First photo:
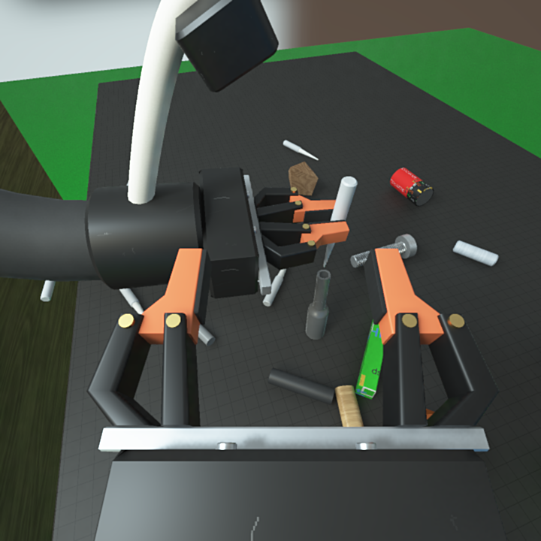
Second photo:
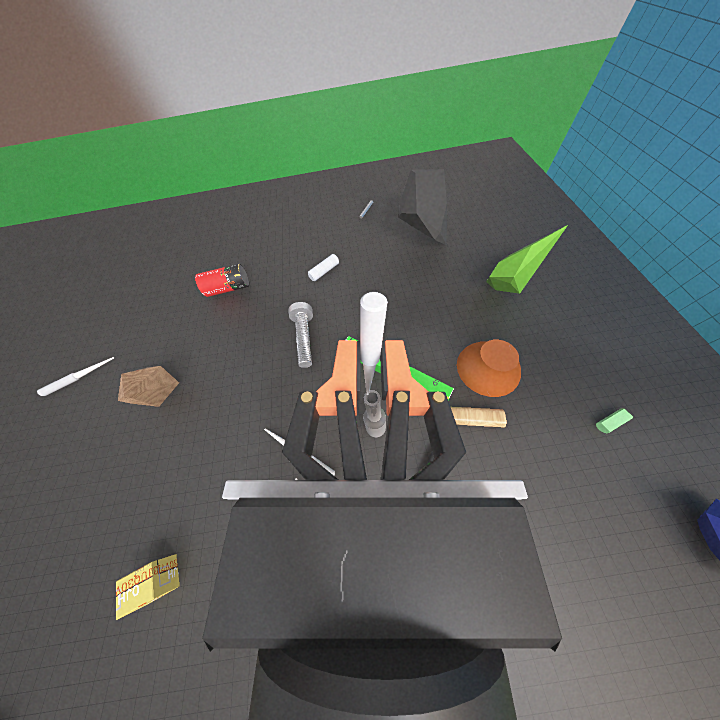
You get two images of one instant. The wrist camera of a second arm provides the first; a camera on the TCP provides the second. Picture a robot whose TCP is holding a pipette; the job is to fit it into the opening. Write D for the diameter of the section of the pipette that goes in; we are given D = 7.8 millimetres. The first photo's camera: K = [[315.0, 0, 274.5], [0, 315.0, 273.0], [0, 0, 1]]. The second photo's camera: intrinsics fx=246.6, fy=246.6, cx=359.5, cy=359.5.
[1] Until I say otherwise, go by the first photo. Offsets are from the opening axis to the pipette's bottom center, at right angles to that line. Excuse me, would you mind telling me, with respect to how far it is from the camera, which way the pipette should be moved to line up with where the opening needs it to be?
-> Nearer the camera

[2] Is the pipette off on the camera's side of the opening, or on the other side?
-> the other side

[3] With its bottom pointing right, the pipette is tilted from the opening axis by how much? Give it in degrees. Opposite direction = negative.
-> -5

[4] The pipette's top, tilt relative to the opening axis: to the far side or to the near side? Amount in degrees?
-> 3 deg to the near side
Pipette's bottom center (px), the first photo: x=324, y=266
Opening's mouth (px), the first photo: x=323, y=274
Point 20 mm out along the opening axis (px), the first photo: x=326, y=258
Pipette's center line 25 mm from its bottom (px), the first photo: x=329, y=247
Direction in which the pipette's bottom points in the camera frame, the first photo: [-0.06, 0.60, 0.80]
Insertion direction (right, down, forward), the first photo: [0.02, 0.65, 0.76]
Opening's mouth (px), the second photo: x=372, y=397
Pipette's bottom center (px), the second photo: x=367, y=393
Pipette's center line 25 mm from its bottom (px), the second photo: x=368, y=377
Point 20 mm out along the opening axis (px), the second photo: x=370, y=387
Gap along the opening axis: 8.1 mm
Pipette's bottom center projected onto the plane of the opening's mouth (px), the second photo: x=368, y=397
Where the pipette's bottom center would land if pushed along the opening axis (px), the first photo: x=323, y=272
